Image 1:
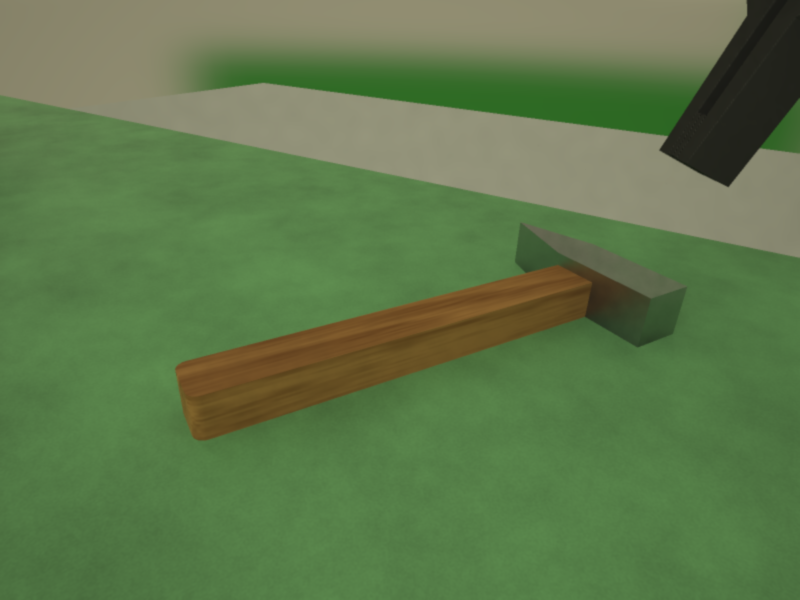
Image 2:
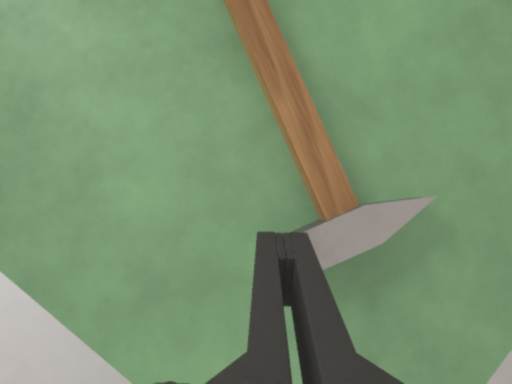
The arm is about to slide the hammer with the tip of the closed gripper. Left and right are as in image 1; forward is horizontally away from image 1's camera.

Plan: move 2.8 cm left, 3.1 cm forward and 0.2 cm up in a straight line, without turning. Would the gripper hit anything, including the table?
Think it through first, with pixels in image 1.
Path of the gripper's tip: [692, 168] to [581, 138]
Height above the table: 7.4 cm to 7.6 cm
Nothing is in the way.
Answer: No
